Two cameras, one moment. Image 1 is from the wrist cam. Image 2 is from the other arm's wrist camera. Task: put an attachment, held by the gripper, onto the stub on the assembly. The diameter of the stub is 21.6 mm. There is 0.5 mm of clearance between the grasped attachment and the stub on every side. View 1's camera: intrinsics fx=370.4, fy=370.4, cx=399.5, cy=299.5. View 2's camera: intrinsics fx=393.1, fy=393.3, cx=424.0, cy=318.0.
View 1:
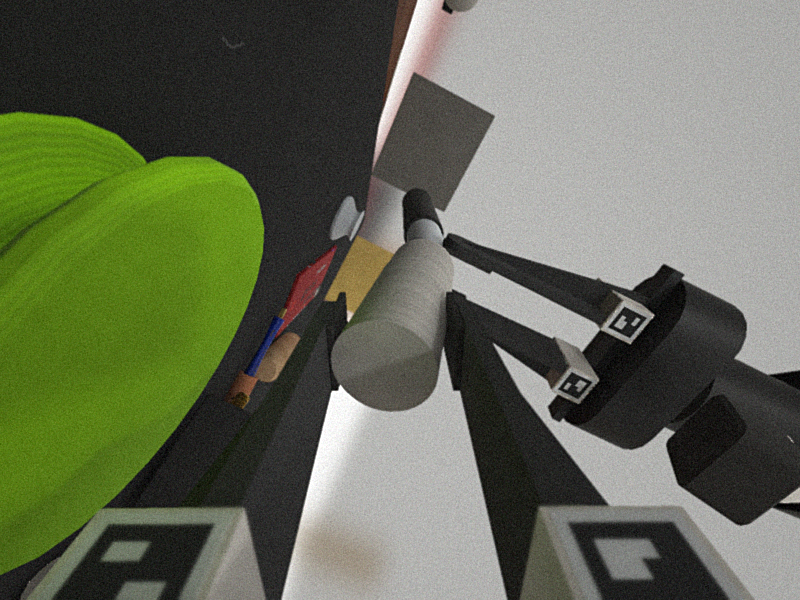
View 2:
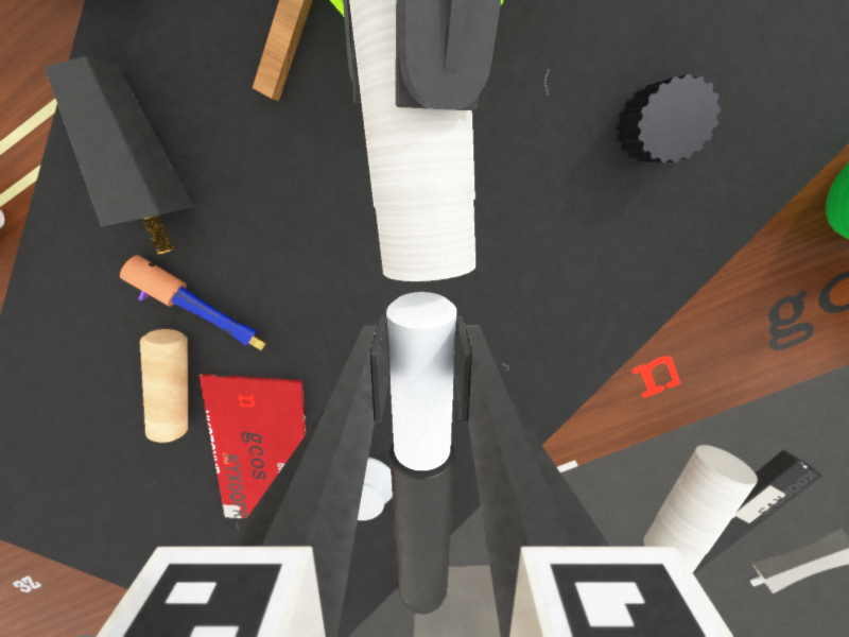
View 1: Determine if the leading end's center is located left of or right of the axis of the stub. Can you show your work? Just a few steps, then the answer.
Leading end at (422, 269), stub at (431, 273)
Gap along the axis ≈ 8.8 mm
Pushed straight on, it lands at (420, 263)
Its miss has a component of 9.0 px left
Scale that way ≈ 2.12 px/mm
Offset = 9.0 / 2.12 = 4.2 mm
Final answer: Left
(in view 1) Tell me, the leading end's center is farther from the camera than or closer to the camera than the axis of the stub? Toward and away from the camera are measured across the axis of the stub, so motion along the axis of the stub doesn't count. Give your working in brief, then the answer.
View 1: leading end at (422, 269), stub at (431, 273)
View 2: leading end at (429, 269), stub at (421, 304)
Let g be the gap along the axis, d the offset away from view 1's camera, and s the offset to the right in view 1
s ≈ -4.2 mm
In view 1 it looks -2.4 mm out along the axis: 0.38 g + 0.92 d + 0.03 s = -2.4
In view 2 it looks 11.0 mm out along the axis: 0.88 g - 0.28 d - 0.38 s = 11.0
Solving: g = 8.7 mm, d = -6.1 mm
Final answer: Closer
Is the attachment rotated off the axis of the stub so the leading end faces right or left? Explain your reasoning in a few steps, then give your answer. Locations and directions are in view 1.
Leading end at (422, 269)
50 mm back along its center line: (401, 323)
If it were straight, that would be at (430, 325)
The difference has a component of 28.9 px left
At about 3.04 px/mm, that's 28.9 / 3.04 = 9.5 mm
Its rear end leans asin(9.5 / 50) = 11° that way, so its leading end points right
Final answer: Right
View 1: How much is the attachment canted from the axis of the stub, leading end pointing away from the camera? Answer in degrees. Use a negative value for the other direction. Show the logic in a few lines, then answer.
Leading end at (422, 269)
50 mm back along its center line: (401, 323)
If it were straight, that would be at (430, 325)
The difference has a component of 5.5 px closer to the camera
At about 2.66 px/mm, that's 5.5 / 2.66 = 2.1 mm
Its rear end leans asin(2.1 / 50) = 2° that way, so its leading end points farther from the camera
Final answer: 2
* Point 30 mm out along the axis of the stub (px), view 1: (438, 300)
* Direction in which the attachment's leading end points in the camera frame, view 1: [0.19, -0.43, 0.88]
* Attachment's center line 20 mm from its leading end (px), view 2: (424, 202)
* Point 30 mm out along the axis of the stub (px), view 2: (421, 206)
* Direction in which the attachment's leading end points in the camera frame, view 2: [0.08, 0.94, 0.34]
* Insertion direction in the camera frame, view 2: [0.00, 0.86, 0.50]
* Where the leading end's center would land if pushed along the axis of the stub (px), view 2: (429, 294)
